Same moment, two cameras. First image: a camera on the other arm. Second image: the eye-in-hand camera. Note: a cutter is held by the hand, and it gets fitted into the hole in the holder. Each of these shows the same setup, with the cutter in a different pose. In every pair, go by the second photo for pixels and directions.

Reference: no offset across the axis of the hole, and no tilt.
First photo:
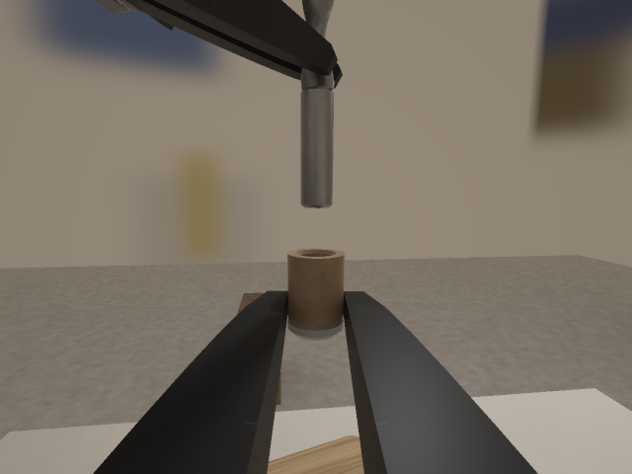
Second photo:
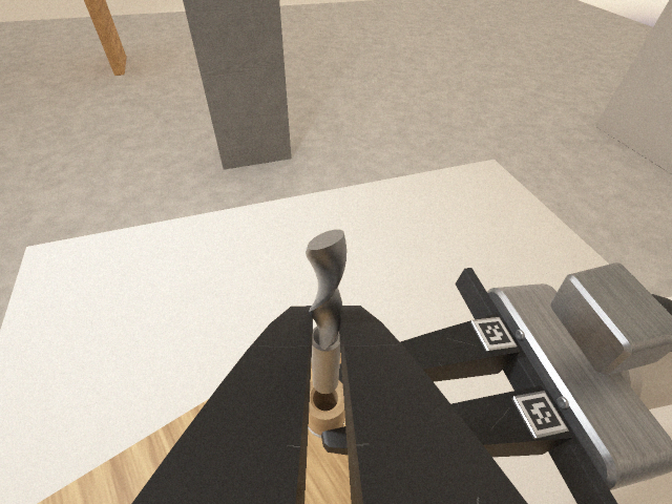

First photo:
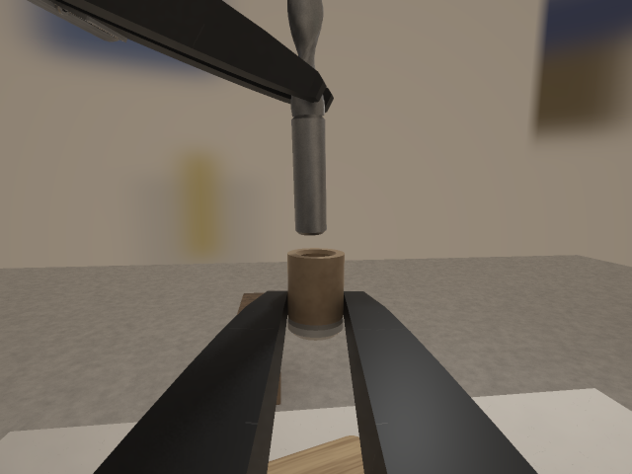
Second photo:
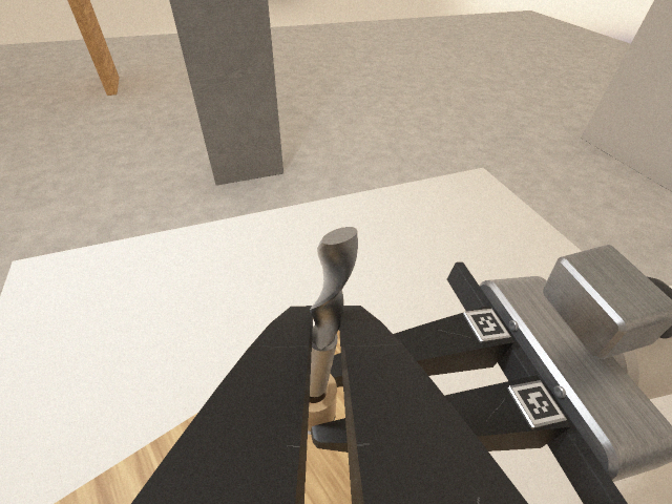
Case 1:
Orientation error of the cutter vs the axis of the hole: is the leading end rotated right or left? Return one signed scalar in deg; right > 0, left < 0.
-6
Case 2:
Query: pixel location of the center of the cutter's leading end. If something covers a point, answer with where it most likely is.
(314, 385)
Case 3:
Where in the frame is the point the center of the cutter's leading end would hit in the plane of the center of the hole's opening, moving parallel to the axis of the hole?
(314, 392)
